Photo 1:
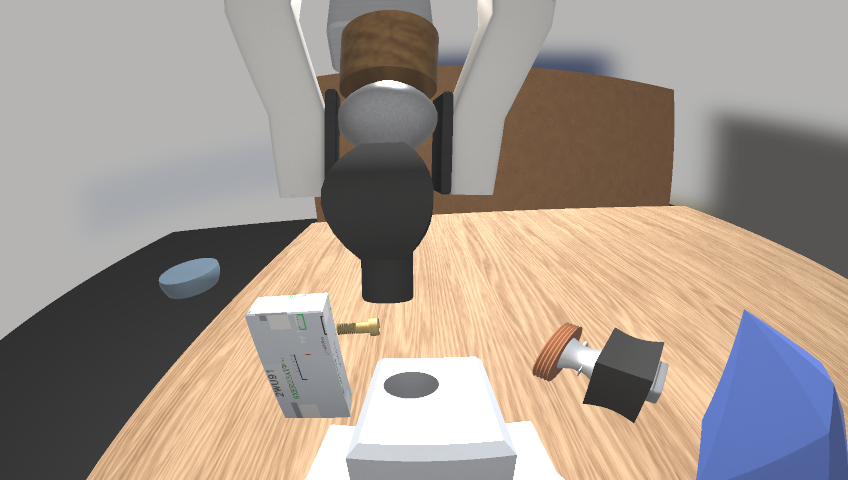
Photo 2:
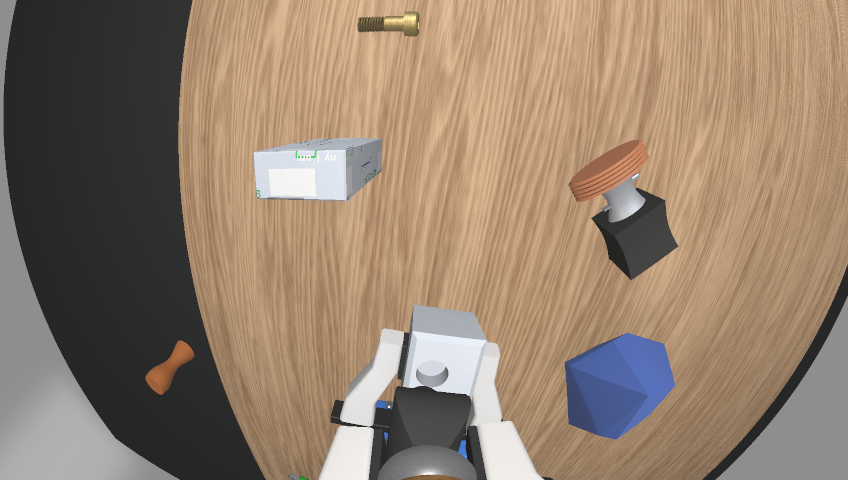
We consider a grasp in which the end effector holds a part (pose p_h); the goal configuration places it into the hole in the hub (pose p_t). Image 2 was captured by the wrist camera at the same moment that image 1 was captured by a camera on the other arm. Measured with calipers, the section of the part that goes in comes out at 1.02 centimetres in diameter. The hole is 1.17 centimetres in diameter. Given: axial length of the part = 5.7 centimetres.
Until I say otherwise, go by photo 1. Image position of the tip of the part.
(387, 298)
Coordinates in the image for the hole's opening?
(411, 384)
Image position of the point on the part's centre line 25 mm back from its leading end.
(386, 173)
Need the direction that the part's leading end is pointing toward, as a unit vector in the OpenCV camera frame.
[0.01, 1.00, 0.01]
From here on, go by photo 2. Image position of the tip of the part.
(422, 399)
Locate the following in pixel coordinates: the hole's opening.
(432, 374)
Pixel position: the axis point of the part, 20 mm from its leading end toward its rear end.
(424, 439)
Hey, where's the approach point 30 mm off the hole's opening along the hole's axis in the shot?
(436, 427)
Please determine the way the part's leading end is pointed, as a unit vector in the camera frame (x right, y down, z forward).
[-0.05, -0.07, 1.00]
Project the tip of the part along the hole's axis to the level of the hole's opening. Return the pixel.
(421, 369)
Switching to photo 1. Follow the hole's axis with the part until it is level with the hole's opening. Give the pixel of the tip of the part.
(392, 380)
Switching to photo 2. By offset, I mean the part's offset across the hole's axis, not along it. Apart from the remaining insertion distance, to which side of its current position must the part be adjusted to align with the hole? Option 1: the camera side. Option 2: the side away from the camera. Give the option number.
2
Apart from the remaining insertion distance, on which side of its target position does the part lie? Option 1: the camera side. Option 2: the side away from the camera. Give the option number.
1
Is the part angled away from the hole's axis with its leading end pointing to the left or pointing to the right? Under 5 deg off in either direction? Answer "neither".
neither
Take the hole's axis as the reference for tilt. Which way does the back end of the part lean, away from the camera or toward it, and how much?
Toward the camera, 4 degrees.
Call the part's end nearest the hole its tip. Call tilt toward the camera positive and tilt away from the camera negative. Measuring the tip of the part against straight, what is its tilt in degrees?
-4°
